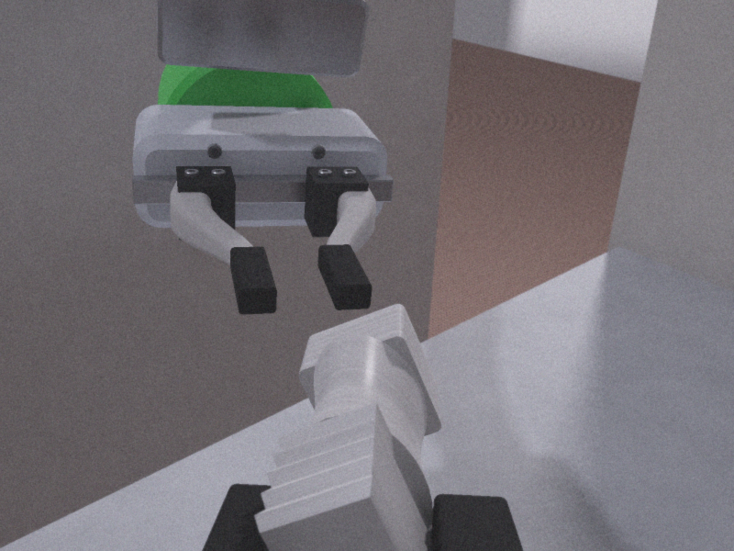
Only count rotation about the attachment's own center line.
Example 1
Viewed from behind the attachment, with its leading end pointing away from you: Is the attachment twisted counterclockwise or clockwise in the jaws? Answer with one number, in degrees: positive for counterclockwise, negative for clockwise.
25

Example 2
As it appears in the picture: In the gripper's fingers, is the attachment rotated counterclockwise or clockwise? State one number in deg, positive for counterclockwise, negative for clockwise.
25

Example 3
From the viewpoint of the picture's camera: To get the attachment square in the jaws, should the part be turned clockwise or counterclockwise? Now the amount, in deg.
25° clockwise

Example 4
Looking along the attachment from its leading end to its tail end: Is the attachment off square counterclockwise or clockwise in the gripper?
clockwise
